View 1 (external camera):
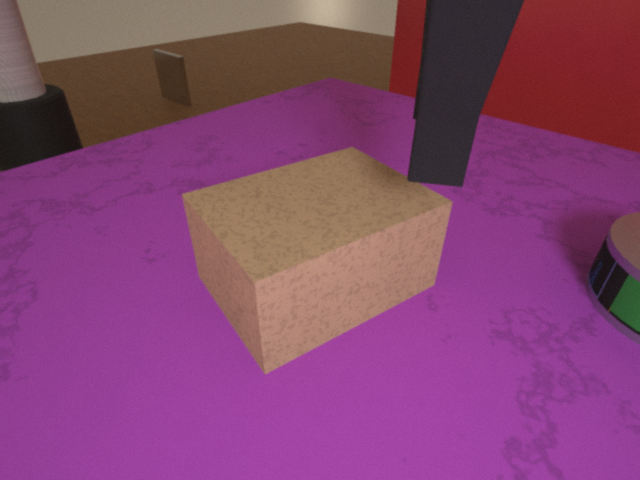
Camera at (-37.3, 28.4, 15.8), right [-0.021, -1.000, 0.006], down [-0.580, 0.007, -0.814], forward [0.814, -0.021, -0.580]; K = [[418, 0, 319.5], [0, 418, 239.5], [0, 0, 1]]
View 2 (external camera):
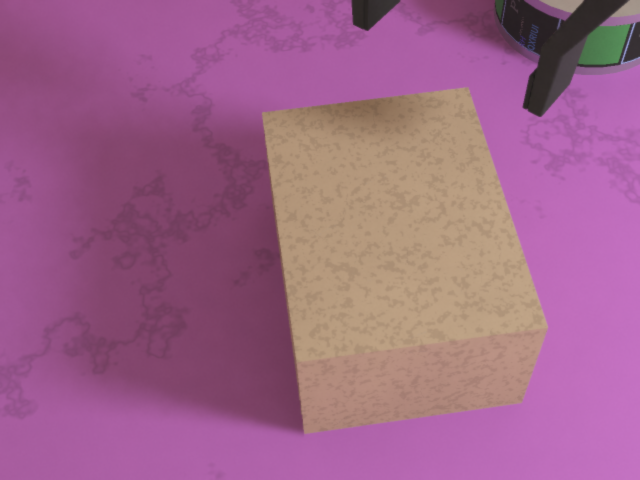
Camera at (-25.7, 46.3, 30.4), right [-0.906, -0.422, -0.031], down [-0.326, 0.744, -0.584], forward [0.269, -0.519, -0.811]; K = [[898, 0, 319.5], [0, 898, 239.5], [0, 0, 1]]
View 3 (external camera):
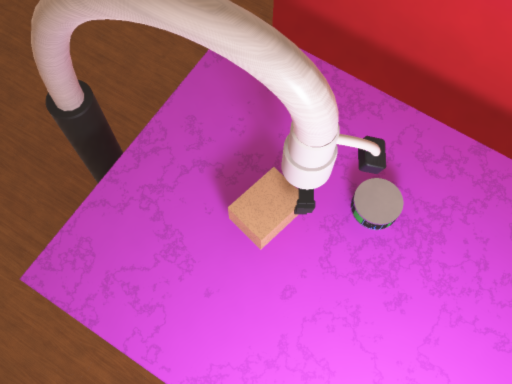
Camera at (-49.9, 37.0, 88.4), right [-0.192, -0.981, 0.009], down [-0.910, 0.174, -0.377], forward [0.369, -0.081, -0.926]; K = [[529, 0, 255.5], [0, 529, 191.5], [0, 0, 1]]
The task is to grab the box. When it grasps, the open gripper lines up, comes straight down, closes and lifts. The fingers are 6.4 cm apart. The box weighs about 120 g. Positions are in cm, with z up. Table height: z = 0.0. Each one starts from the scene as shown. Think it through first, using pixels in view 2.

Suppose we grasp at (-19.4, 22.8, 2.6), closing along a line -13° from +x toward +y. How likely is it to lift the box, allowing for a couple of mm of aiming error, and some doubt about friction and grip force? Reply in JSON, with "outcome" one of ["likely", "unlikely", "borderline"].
Open fingertips: (380, 123) and (513, 195)
Their height above the table: 2.6 cm
Way in: clear.
The fingers overlap it by 2.8 cm from their tips.
They meet a corner or a slope.
That's too steep for friction to hold.
Answer: {"outcome": "unlikely"}

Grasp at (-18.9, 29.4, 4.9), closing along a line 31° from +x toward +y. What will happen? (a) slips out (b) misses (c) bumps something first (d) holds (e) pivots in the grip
Open fingertips: (278, 253) and (460, 234)
Their height above the table: 4.9 cm
Way in: a finger hits the box at (457, 203).
Answer: c
